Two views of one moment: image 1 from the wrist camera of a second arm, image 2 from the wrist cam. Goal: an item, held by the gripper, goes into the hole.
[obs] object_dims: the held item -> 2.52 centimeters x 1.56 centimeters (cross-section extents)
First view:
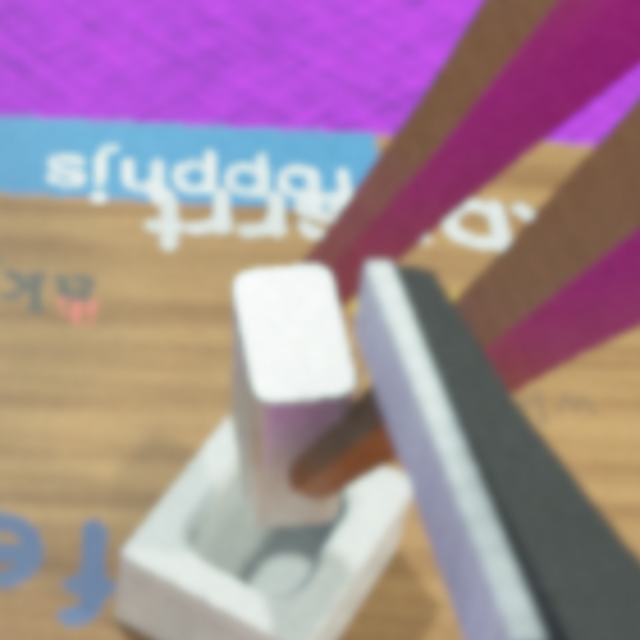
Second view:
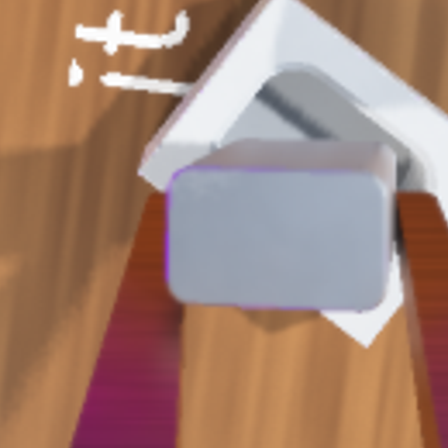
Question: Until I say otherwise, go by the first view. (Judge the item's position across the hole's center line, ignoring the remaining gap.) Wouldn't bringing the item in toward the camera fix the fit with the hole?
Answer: No
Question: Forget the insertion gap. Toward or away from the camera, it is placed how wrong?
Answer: Too much toward the camera
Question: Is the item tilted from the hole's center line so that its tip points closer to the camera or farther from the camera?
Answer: farther
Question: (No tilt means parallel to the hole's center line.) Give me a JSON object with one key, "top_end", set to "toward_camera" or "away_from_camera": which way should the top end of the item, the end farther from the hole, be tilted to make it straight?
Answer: {"top_end": "away_from_camera"}
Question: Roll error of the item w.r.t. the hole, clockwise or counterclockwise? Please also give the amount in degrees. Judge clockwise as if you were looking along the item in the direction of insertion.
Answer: counterclockwise, 37.6°
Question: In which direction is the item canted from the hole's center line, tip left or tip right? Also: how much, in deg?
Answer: right, 3.5°
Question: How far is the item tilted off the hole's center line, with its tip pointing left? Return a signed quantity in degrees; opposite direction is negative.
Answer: -3.5
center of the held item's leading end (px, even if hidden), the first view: (283, 463)
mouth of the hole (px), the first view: (271, 515)
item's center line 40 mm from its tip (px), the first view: (293, 334)
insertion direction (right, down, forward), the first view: [0.02, 0.71, 0.70]
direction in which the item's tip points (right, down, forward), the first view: [0.14, 0.58, 0.80]
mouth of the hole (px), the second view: (322, 170)
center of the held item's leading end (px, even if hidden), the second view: (309, 193)
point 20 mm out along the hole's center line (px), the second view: (333, 201)
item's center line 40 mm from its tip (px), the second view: (276, 237)
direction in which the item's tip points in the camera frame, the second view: [0.16, 0.09, 0.98]
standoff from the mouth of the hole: 19.2 mm
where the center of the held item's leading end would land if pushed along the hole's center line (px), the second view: (301, 164)
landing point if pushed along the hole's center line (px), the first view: (269, 530)
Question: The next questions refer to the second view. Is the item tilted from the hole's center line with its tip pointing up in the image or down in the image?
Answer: down
